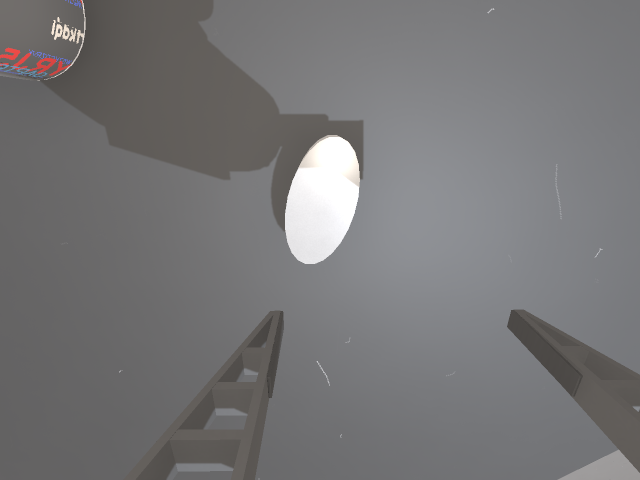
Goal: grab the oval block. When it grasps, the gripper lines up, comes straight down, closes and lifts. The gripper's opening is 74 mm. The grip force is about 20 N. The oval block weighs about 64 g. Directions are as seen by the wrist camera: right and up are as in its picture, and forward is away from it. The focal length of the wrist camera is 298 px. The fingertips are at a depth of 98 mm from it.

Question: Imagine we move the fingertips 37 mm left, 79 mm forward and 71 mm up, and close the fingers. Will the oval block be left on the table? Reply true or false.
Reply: false
